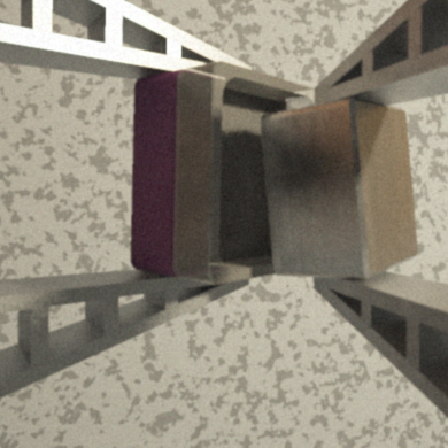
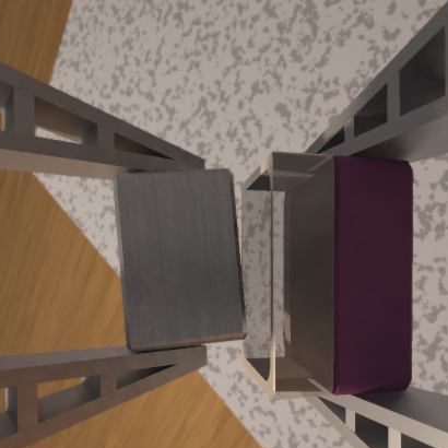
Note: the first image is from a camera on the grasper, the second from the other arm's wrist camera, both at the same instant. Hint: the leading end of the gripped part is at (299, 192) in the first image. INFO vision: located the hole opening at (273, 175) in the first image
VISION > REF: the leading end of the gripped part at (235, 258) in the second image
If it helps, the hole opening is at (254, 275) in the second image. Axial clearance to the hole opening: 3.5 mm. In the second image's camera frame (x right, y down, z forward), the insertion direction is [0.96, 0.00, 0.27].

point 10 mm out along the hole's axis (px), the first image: (306, 175)
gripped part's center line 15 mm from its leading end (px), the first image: (353, 187)
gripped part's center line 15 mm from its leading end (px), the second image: (170, 263)
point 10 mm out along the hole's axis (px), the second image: (210, 275)
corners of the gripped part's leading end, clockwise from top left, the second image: (232, 171), (247, 335), (238, 328), (226, 198)
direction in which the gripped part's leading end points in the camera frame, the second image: [0.97, -0.09, 0.21]
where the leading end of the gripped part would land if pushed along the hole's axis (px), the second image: (250, 258)
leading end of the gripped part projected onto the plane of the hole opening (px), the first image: (288, 192)
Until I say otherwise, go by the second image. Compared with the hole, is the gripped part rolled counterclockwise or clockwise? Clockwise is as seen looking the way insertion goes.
counterclockwise
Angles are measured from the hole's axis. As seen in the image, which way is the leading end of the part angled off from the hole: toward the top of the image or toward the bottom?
top
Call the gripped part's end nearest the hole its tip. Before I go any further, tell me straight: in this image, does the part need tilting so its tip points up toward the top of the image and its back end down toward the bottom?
No
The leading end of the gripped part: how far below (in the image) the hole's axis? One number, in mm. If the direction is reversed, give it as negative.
-3.8
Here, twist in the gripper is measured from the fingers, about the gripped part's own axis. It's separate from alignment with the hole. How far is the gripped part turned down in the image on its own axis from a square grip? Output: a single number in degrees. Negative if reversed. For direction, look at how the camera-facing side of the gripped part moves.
-3
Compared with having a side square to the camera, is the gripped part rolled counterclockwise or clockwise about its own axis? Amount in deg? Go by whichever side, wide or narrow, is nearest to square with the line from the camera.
5° counterclockwise
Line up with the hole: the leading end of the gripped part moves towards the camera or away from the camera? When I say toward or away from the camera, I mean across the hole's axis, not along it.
towards
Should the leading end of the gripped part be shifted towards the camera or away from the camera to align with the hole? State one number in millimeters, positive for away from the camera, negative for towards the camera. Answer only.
-5.8
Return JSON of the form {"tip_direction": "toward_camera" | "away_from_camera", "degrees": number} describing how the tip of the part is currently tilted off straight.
{"tip_direction": "toward_camera", "degrees": 4}
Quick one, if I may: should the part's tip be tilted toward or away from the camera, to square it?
Away
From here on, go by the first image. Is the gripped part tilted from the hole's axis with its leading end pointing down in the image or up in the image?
down
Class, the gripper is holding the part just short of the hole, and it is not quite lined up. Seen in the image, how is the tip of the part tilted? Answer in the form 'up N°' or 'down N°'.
down 5°
